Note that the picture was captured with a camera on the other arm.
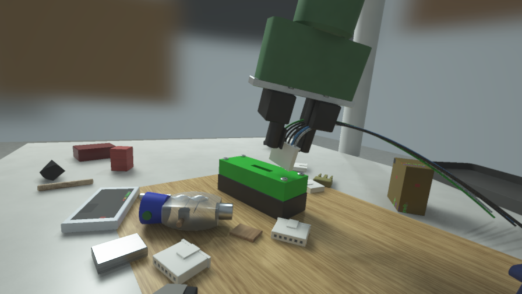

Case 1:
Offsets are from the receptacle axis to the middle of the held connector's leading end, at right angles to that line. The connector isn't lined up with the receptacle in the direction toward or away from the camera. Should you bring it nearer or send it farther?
Farther
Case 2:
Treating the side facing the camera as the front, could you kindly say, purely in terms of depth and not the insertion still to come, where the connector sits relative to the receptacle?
In front of it
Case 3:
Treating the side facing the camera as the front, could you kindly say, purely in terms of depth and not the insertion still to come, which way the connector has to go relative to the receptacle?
Toward the back
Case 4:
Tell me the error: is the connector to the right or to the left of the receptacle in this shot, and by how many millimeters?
To the right, 18.8 millimeters
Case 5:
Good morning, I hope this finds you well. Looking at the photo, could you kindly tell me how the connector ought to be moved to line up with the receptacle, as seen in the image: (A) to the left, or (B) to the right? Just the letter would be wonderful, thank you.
A
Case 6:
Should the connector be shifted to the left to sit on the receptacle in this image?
Yes
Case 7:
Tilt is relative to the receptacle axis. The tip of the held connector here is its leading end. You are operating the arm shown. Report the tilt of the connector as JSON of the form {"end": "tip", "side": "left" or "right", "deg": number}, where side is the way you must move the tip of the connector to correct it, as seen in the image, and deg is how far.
{"end": "tip", "side": "right", "deg": 10.4}
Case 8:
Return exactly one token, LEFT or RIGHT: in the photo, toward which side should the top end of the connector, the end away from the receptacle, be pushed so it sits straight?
LEFT
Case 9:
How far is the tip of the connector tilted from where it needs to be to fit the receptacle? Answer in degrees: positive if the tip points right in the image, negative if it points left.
-10.4°
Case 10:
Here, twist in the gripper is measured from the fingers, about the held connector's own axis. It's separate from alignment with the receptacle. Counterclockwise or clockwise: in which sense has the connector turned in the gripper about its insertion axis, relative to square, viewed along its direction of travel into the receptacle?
Counterclockwise
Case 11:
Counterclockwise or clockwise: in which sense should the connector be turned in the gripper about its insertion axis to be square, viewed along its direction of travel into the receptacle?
Clockwise
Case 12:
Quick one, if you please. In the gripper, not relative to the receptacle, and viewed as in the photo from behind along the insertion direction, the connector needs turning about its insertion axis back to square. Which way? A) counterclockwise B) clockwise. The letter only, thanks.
B
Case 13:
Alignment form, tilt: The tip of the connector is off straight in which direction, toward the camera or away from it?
The tip is off straight by 7.7° away from the camera.
